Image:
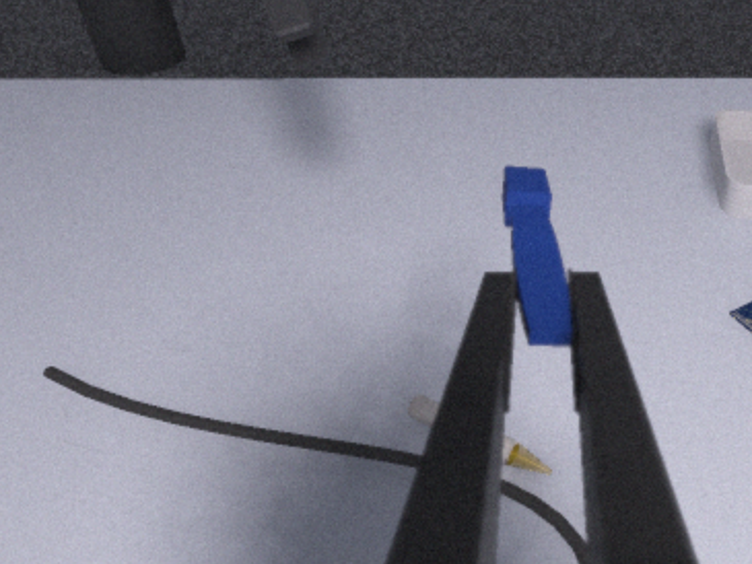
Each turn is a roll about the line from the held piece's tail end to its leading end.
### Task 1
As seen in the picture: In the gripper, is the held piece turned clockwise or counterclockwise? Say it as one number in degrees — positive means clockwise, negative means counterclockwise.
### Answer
6

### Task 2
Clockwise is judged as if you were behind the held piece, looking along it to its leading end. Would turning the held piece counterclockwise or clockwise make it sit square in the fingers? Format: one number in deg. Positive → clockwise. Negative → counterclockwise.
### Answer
-6

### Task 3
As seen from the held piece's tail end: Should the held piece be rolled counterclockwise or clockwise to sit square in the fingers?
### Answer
counterclockwise

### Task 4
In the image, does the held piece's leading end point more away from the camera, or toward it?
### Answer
away
